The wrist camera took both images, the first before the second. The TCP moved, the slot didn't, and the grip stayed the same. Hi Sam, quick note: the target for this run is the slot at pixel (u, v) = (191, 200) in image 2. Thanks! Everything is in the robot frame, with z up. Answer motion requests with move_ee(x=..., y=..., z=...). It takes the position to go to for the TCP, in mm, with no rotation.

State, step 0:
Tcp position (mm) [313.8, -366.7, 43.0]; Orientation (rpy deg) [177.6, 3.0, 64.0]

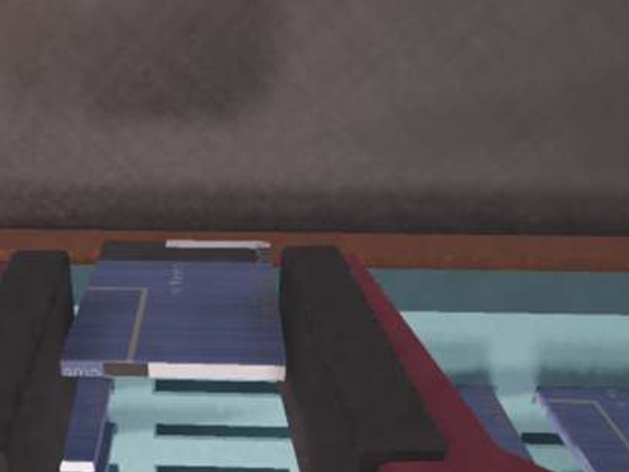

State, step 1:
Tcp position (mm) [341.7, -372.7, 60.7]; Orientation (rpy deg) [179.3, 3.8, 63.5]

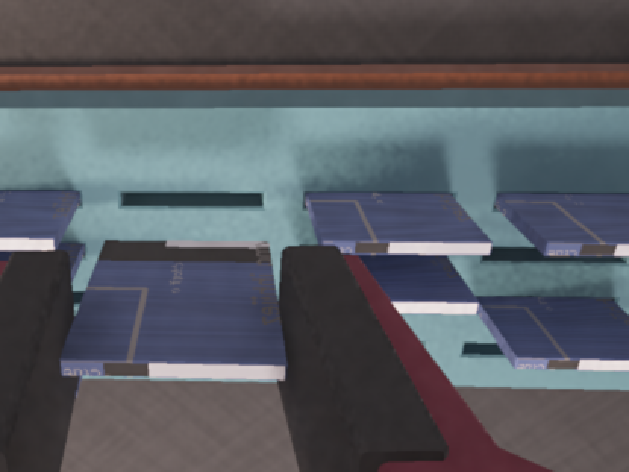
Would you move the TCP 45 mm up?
move_ee(x=341.7, y=-372.7, z=105.7)
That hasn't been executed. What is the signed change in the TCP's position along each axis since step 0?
[27.9, -6.0, 17.7]
